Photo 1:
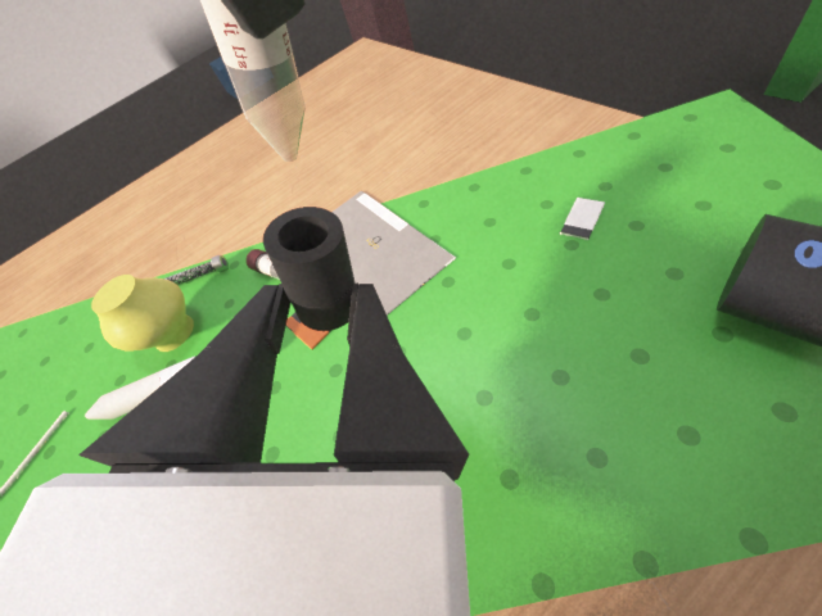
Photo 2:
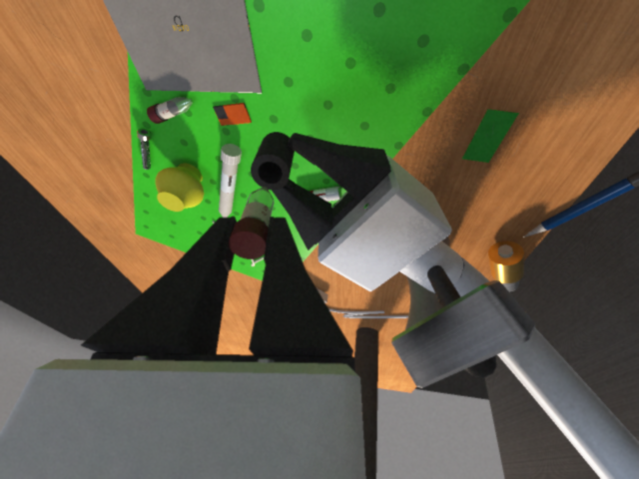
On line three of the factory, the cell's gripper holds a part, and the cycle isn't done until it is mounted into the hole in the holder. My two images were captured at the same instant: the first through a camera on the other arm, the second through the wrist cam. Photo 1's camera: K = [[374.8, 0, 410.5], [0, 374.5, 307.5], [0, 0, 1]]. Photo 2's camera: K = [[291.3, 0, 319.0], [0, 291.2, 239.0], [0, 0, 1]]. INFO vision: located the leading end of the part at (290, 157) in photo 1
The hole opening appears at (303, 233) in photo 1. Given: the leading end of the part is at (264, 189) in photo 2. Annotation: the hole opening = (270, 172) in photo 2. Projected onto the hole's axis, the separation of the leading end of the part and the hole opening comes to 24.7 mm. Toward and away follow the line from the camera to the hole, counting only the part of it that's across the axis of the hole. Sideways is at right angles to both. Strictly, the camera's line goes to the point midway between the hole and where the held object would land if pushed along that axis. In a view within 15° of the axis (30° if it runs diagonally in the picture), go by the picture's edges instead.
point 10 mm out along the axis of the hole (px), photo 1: (294, 207)
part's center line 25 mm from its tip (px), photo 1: (254, 42)
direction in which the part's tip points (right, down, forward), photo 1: [0.01, 0.56, 0.83]
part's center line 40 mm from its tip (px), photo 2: (250, 235)
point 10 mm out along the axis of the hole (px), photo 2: (267, 180)
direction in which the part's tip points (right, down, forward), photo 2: [0.01, -0.64, 0.77]
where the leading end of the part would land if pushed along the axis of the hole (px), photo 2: (271, 168)
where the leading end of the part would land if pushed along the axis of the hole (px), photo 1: (313, 231)
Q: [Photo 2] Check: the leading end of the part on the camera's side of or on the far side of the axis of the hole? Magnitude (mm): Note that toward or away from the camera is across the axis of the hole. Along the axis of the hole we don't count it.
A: camera's side, 3.0 mm
